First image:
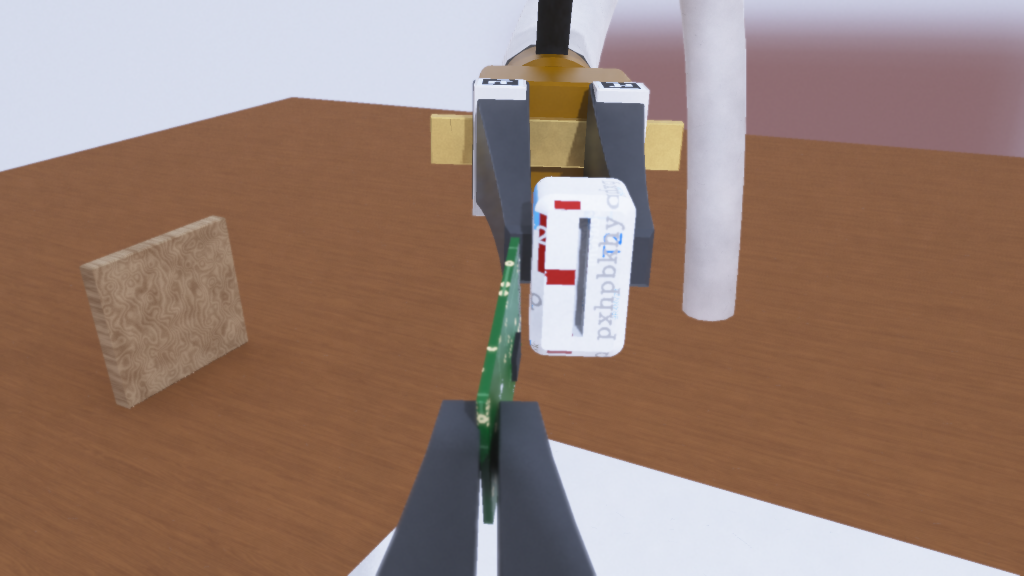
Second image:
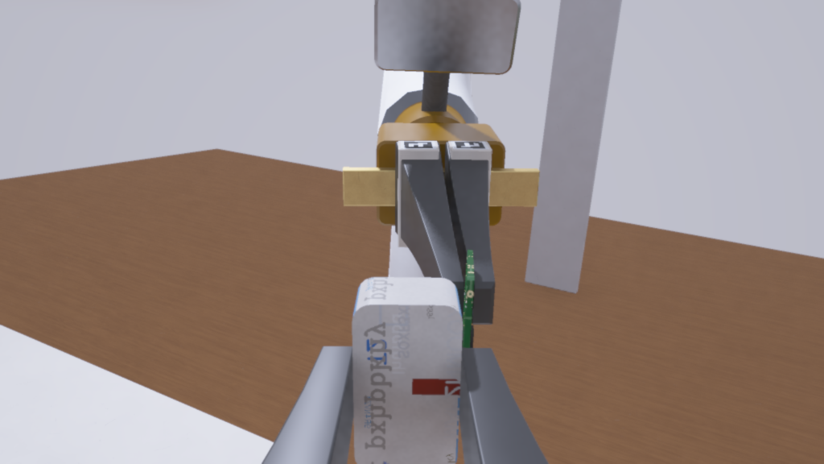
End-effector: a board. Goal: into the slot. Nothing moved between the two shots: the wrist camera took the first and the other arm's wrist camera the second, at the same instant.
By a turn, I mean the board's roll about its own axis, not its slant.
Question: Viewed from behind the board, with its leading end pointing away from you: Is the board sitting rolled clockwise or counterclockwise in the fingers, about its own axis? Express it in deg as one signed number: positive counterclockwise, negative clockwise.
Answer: 3
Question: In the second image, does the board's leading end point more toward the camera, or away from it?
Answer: Toward
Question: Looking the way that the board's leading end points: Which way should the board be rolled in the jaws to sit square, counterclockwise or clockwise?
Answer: Clockwise
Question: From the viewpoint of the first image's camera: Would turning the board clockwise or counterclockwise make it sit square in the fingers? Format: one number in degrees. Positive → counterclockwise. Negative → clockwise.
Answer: -3
